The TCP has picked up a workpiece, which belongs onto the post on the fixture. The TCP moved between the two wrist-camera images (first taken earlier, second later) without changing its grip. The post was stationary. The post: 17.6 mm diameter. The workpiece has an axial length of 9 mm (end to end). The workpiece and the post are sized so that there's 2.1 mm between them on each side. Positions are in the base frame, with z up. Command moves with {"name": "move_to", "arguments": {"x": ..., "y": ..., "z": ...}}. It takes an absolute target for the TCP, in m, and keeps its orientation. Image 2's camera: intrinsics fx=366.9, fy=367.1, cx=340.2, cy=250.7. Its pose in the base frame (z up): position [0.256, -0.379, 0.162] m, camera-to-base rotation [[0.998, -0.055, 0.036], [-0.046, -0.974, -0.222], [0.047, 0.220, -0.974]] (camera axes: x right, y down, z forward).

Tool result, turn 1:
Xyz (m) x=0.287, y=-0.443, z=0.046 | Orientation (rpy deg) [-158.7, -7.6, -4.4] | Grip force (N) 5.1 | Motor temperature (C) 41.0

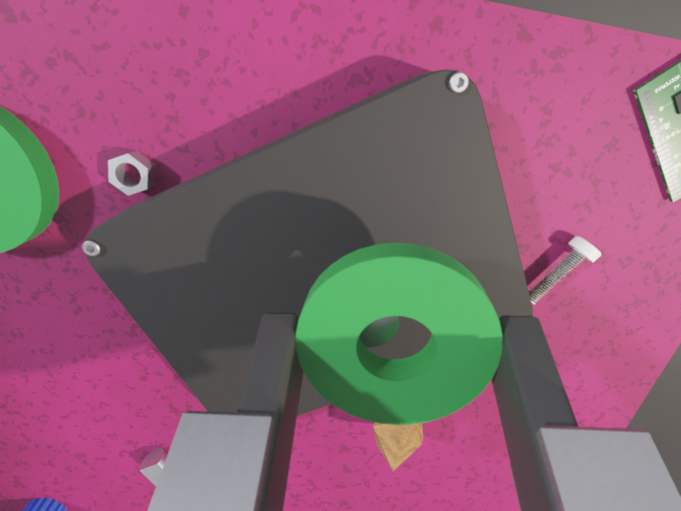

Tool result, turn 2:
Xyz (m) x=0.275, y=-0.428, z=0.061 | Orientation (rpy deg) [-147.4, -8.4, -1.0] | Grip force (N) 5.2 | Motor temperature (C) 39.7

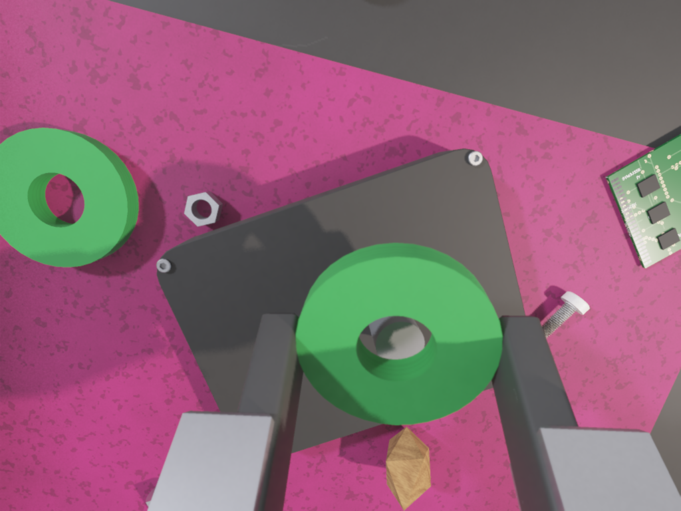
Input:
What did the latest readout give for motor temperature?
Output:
39.7 C

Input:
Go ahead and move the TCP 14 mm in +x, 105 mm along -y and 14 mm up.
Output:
{"name": "move_to", "arguments": {"x": 0.289, "y": -0.533, "z": 0.075}}
